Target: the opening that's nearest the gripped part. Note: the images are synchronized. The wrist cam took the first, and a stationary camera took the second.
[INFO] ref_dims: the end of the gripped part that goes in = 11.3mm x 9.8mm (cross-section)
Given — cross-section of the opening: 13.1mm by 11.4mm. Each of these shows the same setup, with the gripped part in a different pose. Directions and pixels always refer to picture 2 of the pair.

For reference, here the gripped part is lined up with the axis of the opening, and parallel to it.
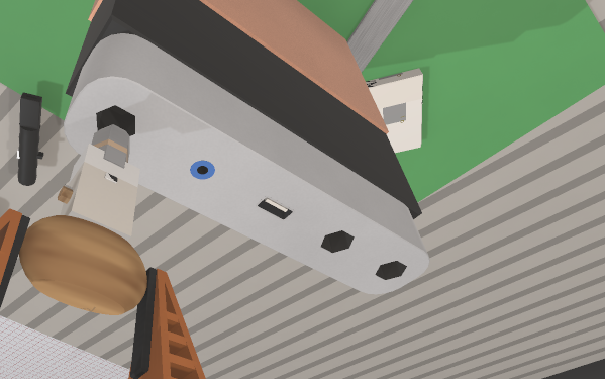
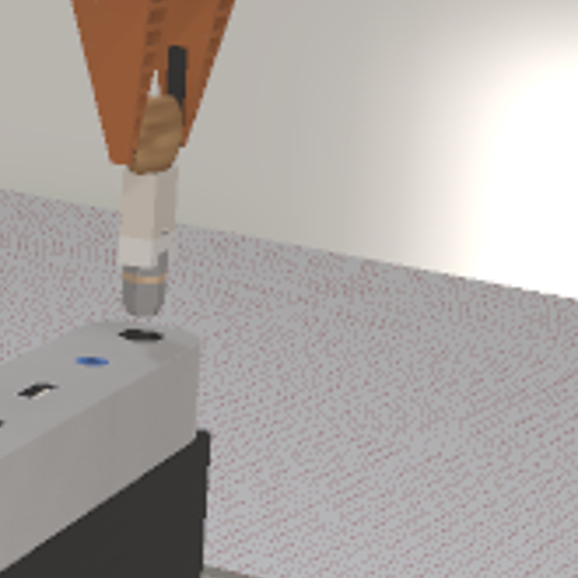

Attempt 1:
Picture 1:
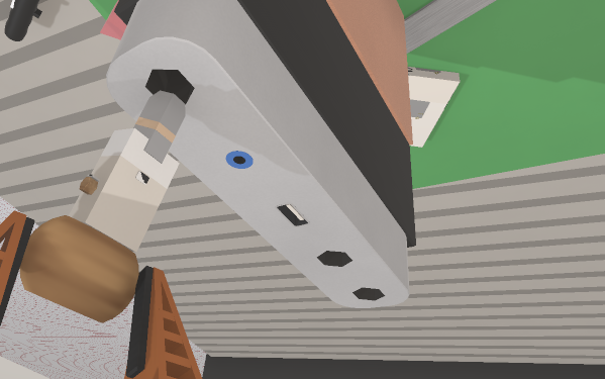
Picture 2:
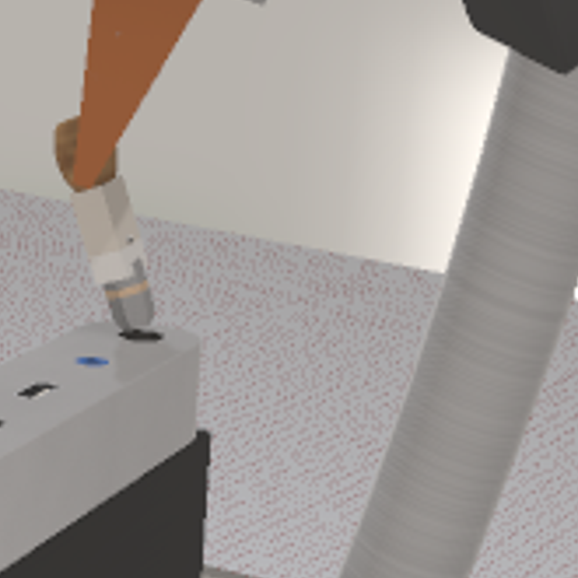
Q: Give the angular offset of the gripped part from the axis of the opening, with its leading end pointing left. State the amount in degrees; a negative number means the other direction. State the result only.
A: -19
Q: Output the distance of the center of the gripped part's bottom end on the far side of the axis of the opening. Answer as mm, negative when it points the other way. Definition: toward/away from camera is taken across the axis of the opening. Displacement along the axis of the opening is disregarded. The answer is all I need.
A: -1.6
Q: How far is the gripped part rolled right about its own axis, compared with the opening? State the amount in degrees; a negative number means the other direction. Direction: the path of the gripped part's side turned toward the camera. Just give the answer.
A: 2
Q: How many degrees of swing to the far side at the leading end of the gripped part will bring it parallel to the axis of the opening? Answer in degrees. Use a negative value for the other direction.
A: 4
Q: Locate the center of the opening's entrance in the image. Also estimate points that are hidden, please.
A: (141, 335)
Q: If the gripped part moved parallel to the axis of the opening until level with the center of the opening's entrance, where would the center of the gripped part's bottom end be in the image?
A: (137, 336)
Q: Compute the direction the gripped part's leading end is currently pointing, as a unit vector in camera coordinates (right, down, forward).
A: [0.25, 0.95, 0.21]

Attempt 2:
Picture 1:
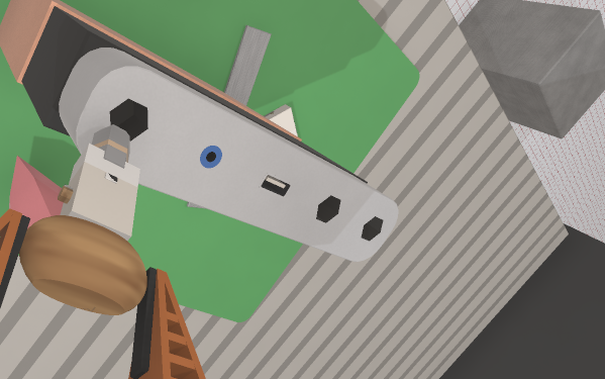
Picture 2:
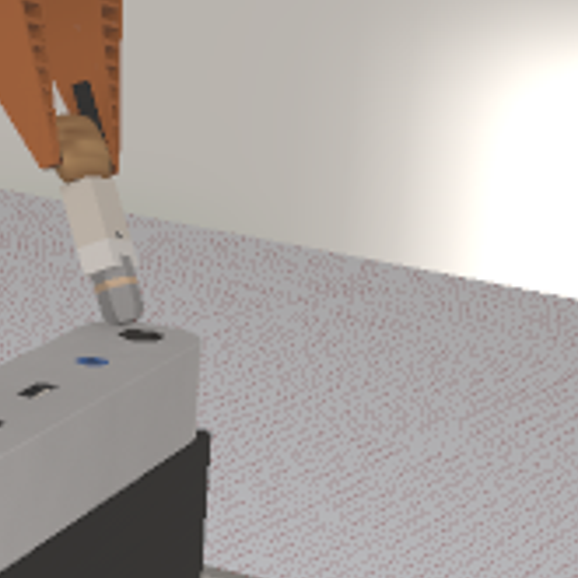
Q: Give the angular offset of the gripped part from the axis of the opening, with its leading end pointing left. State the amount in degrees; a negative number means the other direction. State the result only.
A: -19
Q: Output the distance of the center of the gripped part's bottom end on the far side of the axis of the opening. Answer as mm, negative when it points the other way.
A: 5.0
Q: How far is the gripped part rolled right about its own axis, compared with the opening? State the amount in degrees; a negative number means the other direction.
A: 0
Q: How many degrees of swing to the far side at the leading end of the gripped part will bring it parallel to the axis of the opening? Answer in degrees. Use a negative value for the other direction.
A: 21
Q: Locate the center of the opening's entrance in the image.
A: (141, 335)
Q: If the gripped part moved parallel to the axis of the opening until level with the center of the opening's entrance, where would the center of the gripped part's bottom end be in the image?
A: (126, 330)
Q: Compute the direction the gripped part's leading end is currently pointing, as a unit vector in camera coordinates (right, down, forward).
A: [0.28, 0.96, -0.06]
